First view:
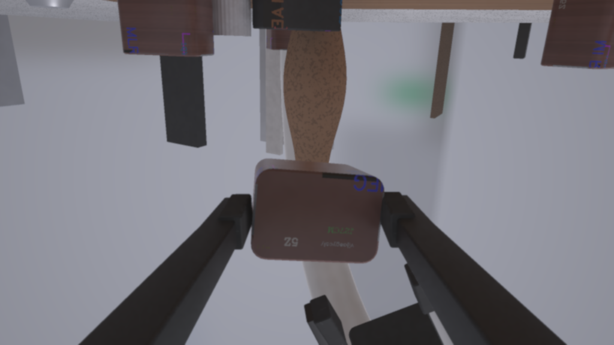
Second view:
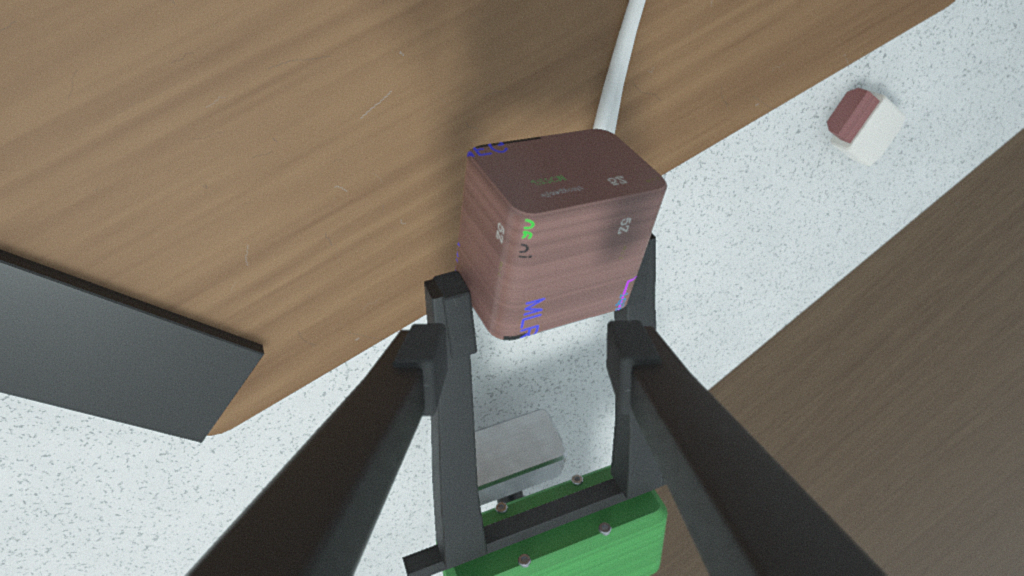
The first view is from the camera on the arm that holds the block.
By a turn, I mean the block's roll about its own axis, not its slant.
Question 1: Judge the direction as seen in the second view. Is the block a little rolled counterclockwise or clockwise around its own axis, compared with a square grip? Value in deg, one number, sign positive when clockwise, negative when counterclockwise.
-6.1
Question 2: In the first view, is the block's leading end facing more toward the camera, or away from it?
Away
